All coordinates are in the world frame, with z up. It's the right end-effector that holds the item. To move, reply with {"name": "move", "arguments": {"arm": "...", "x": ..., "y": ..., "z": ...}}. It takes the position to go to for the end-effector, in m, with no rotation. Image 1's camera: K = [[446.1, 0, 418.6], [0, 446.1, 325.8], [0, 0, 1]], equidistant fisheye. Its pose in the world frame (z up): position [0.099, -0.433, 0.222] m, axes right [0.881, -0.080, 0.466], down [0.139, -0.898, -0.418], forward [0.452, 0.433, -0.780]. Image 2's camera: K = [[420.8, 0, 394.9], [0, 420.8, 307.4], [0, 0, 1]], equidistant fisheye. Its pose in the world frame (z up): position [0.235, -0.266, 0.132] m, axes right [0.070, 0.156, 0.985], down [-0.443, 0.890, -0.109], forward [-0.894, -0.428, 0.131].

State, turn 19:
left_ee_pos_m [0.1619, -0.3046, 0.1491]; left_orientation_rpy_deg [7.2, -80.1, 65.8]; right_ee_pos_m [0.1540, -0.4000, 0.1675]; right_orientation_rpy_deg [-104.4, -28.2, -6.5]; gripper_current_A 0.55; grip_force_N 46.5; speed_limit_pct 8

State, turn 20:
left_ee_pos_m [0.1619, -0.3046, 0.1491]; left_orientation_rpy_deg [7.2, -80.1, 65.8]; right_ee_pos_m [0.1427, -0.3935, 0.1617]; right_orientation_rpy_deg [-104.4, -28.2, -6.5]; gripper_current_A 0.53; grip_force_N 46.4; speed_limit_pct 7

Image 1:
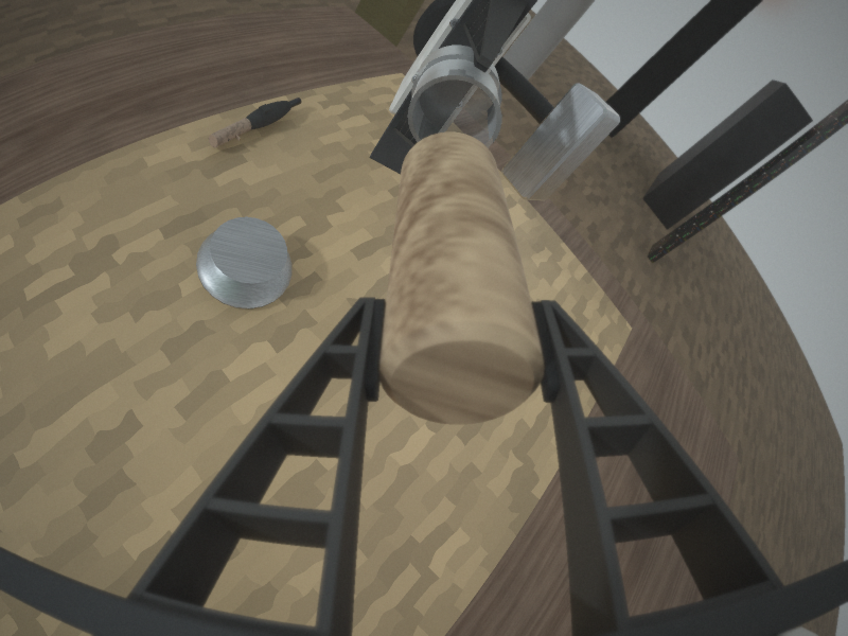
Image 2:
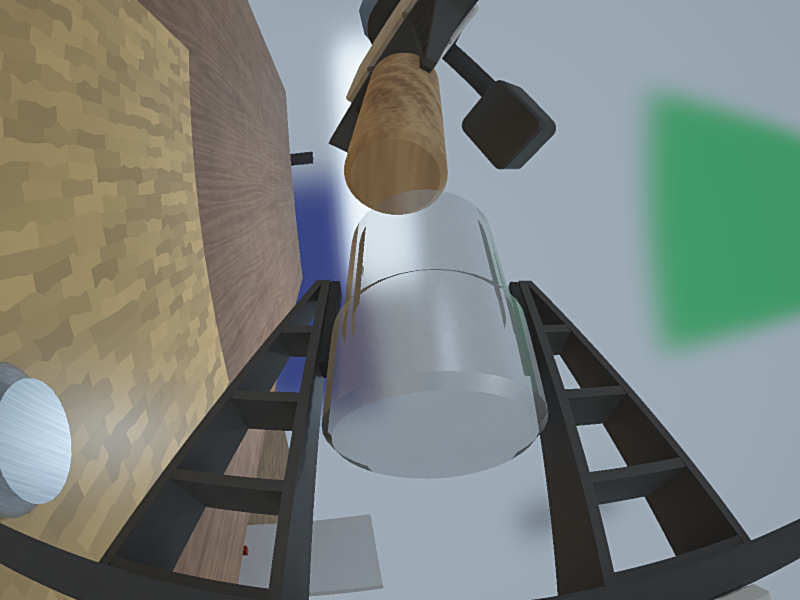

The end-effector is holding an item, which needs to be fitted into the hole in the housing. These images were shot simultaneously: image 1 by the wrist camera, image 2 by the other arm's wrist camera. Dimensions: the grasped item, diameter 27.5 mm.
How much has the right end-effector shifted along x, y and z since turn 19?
[-0.0113, 0.0065, -0.0058]
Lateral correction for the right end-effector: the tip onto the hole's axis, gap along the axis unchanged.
{"name": "move", "arguments": {"arm": "right", "x": 0.1402, "y": -0.3916, "z": 0.1678}}
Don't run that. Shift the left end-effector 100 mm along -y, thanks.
{"name": "move", "arguments": {"arm": "left", "x": 0.1619, "y": -0.4046, "z": 0.1491}}
